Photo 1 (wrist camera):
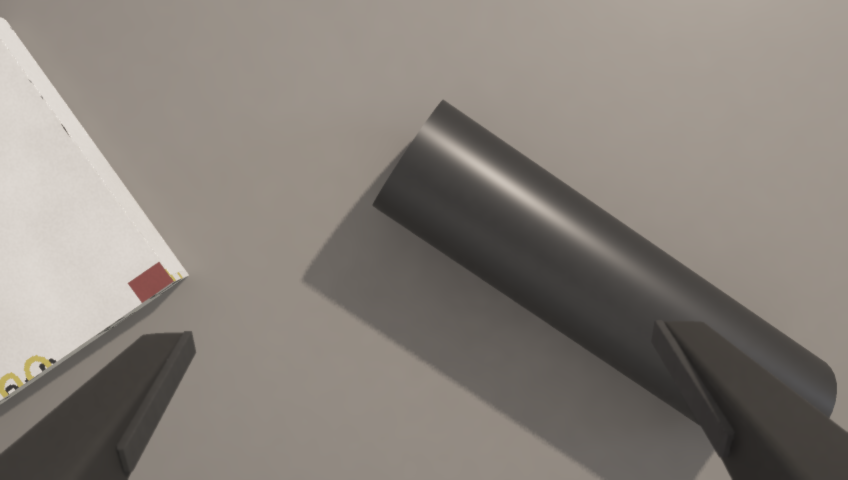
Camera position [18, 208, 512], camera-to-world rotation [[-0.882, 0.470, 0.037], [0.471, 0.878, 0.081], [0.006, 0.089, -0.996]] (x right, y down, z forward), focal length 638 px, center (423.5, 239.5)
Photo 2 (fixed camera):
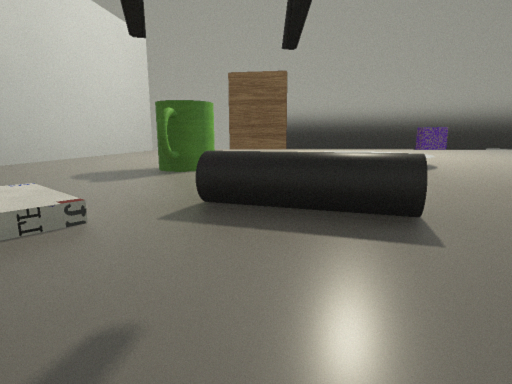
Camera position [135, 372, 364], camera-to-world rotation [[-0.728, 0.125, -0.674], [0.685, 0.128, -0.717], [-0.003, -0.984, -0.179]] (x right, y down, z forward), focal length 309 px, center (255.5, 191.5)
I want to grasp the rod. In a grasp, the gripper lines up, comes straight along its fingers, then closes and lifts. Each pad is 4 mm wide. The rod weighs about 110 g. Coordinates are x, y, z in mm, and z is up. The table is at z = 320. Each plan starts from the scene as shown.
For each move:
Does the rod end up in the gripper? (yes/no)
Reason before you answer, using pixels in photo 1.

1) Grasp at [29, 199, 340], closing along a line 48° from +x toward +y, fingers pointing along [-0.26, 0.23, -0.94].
Open fingertips: [337, 303] and [399, 37]
Their height above the table: 20 mm
Way in: clear.
Between the pads: nothing. They close 2 mm to the side of it.
Answer: no

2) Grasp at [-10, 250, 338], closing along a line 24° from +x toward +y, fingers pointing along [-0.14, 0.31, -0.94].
Open fingertips: [498, 373] and [664, 166]
Their height above the table: 18 mm
Way in: clear.
The fingers overlap it by 18 mm from their tips.
Width at the pads: 34 mm
Once gripped, the pads press on it about 5° from head-on.
Weight: about 110 g
Center of mass: [599, 283]
The pads can hold that.
Answer: yes

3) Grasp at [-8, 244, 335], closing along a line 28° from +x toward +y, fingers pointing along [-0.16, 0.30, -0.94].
Open fingertips: [487, 361] and [637, 146]
Their height above the table: 15 mm
Way in: clear.
The fingers overlap it by 21 mm from their tips.
Width at the pads: 33 mm
Once gripped, the pads press on it head-on.
Weight: about 110 g
Center of mass: [599, 283]
The pads can hold that.
Answer: yes
